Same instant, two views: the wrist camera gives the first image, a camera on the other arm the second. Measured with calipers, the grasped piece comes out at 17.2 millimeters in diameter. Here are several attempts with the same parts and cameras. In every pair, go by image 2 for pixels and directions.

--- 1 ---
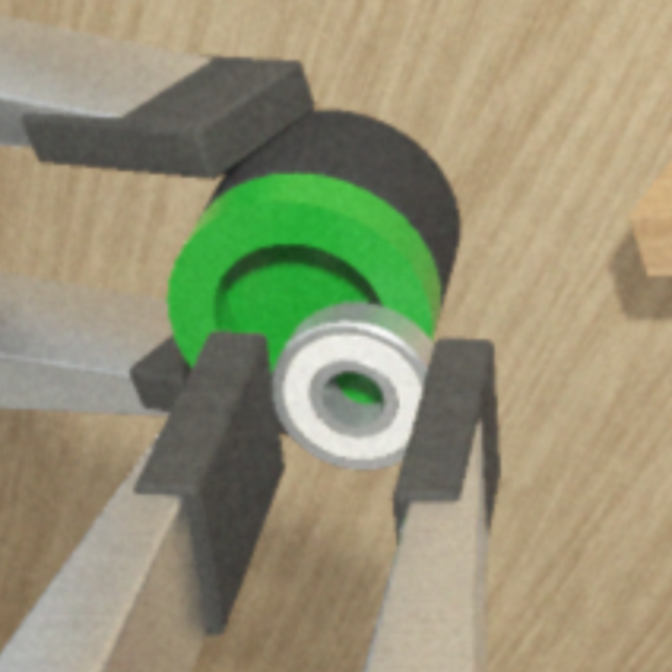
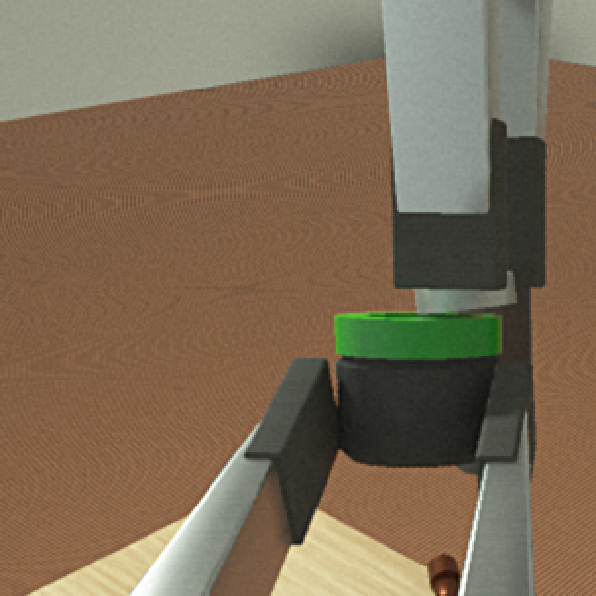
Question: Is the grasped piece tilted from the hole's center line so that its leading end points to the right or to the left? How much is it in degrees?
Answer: 7 degrees right
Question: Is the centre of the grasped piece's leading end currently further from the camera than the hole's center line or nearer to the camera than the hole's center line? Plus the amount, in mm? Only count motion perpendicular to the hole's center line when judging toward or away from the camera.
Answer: 4 mm further
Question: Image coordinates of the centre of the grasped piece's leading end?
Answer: (467, 307)
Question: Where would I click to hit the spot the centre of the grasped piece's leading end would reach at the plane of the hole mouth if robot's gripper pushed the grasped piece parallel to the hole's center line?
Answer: (467, 314)

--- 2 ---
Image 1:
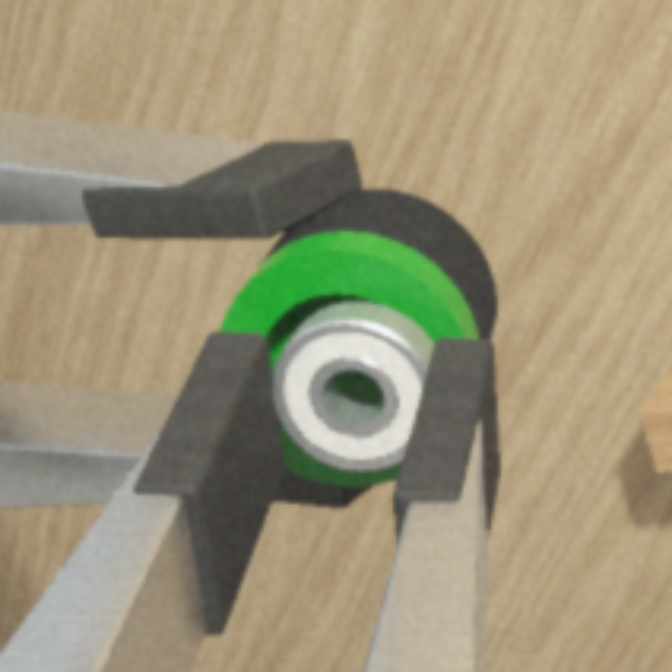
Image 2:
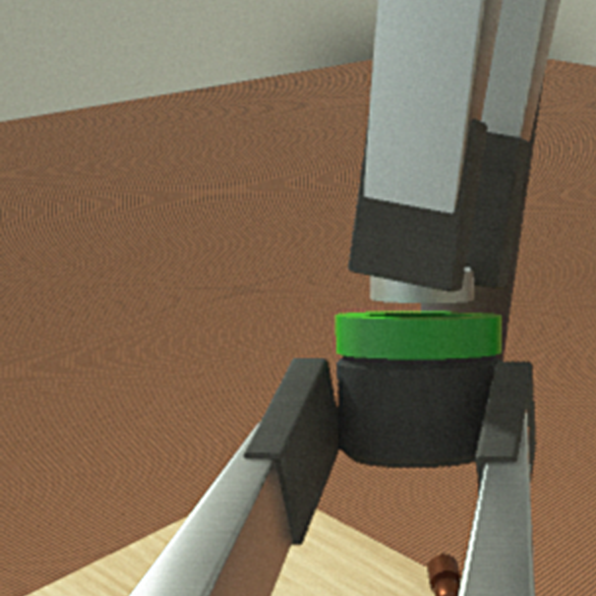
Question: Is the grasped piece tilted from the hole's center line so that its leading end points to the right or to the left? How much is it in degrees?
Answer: 0 degrees
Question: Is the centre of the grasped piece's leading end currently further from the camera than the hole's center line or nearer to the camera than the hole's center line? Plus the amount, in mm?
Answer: 3 mm further
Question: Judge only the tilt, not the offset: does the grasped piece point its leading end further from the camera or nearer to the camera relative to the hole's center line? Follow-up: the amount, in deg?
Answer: 2 degrees further
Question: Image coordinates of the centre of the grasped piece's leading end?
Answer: (422, 299)
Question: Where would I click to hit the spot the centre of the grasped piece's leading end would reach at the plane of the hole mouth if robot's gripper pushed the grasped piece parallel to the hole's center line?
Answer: (423, 314)

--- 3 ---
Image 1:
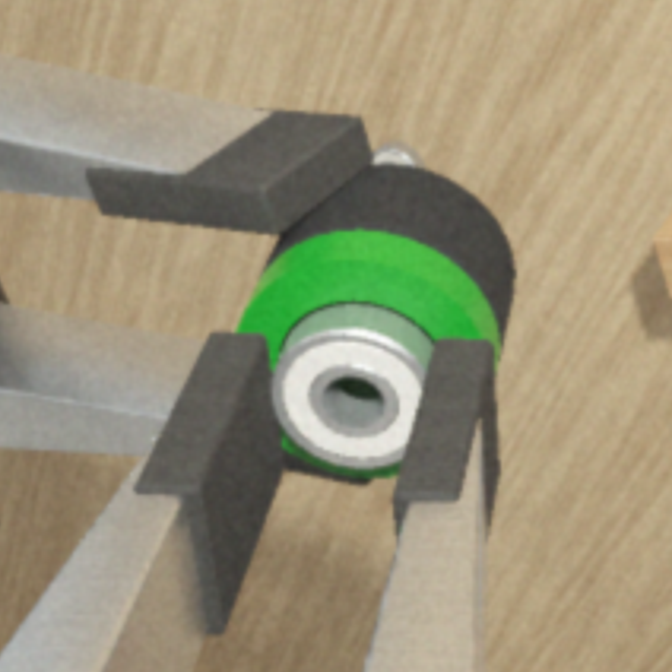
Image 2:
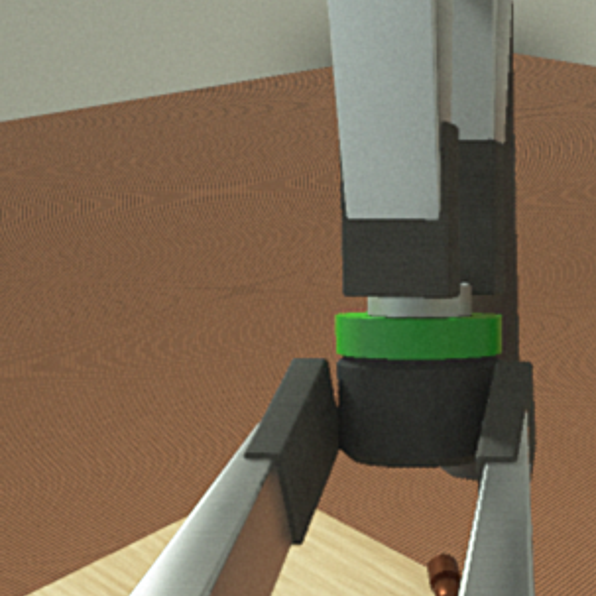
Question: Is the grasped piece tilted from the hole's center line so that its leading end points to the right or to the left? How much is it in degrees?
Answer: 0 degrees
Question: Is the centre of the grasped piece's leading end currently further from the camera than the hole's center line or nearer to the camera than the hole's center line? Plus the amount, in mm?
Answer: 0 mm
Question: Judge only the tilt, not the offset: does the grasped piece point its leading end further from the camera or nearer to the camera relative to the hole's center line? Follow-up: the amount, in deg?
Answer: 0 degrees
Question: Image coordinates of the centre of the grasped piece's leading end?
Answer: (420, 314)
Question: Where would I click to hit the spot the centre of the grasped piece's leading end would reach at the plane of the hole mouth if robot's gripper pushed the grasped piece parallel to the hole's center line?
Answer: (420, 315)

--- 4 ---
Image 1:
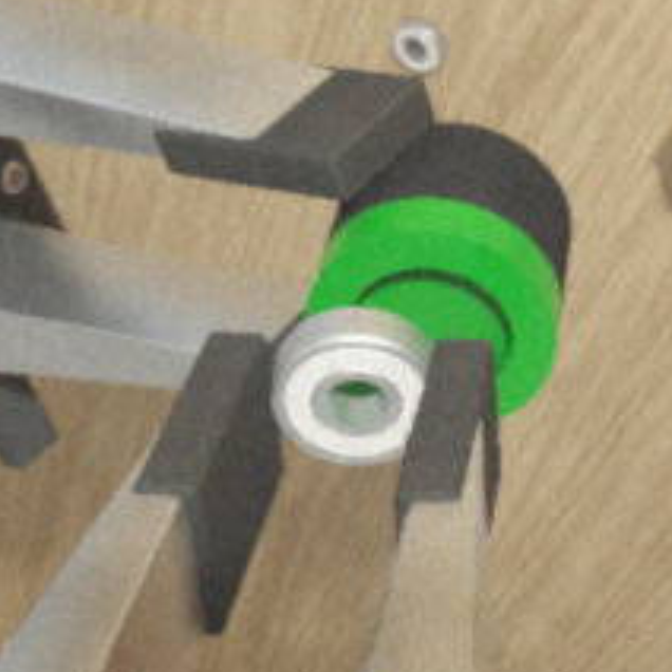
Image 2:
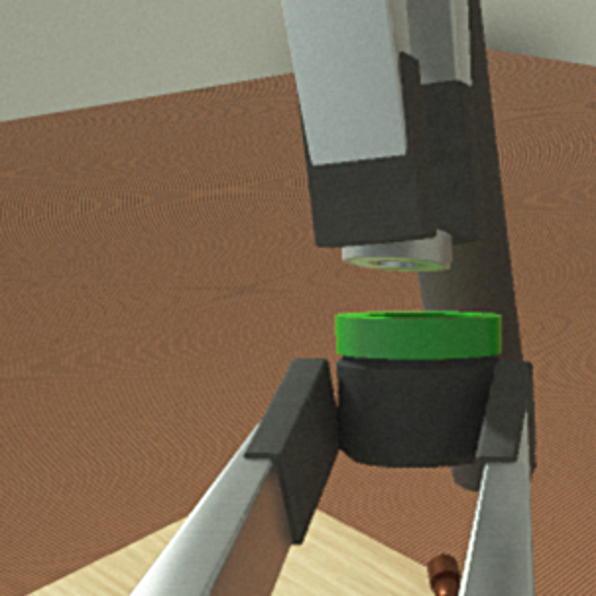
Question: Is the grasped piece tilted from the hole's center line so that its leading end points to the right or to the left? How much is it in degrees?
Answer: 3 degrees left
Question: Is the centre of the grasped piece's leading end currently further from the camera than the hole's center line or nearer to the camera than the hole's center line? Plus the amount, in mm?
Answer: 5 mm nearer
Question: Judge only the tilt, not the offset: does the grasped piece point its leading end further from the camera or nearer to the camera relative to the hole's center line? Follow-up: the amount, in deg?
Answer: 7 degrees nearer
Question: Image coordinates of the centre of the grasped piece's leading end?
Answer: (396, 264)
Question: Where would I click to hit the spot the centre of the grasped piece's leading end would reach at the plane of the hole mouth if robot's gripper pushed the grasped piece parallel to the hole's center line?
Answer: (397, 316)

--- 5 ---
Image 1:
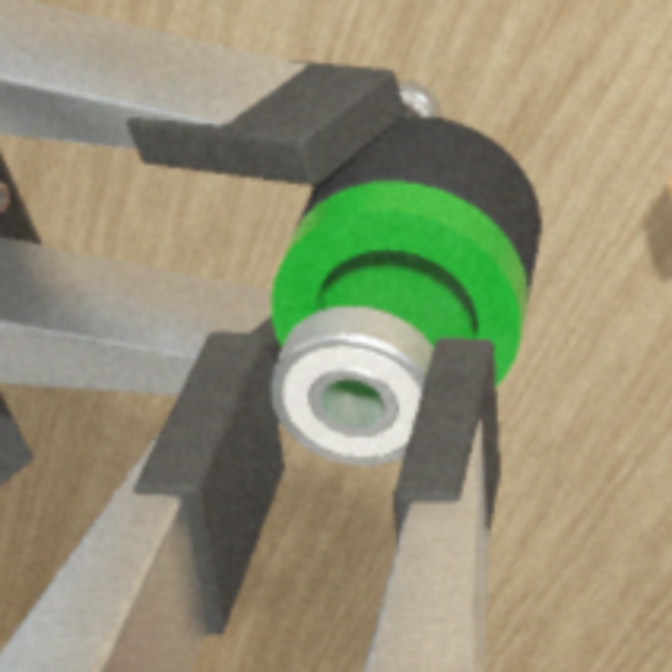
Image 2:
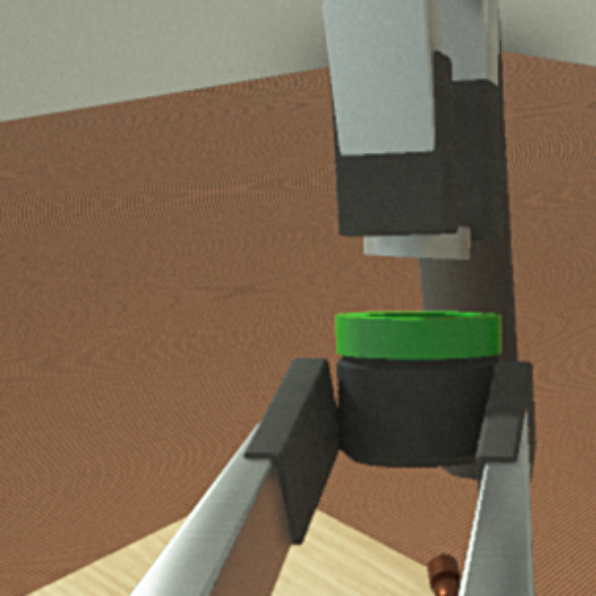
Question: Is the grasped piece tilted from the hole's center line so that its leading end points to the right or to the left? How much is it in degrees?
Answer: 2 degrees left
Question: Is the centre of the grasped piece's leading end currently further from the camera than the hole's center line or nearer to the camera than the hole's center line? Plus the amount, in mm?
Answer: 2 mm nearer
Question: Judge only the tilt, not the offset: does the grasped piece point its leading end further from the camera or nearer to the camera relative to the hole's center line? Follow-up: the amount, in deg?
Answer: 1 degree further
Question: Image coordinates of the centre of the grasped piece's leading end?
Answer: (416, 256)
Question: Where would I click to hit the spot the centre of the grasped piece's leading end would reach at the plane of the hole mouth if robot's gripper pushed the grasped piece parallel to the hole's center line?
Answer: (417, 315)

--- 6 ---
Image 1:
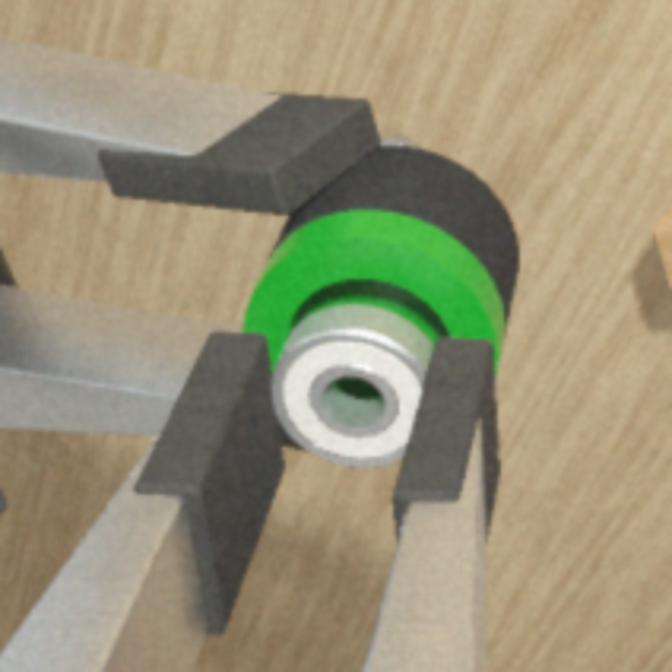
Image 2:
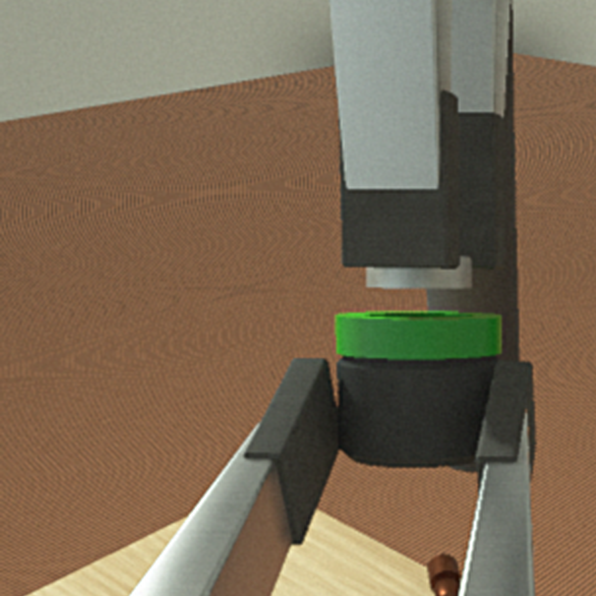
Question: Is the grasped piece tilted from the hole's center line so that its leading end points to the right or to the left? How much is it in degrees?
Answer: 0 degrees
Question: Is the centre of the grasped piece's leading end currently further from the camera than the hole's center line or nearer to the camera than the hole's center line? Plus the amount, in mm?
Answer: 0 mm
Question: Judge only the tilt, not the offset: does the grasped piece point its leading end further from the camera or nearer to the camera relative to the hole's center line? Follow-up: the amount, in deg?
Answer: 0 degrees
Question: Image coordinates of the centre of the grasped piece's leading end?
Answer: (419, 287)
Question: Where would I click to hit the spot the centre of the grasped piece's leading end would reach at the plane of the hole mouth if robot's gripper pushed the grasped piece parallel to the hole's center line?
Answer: (419, 315)
